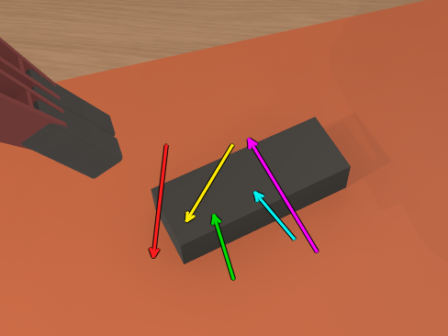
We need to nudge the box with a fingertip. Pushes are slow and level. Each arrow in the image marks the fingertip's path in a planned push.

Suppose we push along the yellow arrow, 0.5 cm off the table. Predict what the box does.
It slides, and turns counterclockwise by about 20° (seen from above).

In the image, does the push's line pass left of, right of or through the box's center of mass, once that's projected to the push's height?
Left of it

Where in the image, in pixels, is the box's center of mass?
(251, 188)

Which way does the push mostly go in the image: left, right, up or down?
down
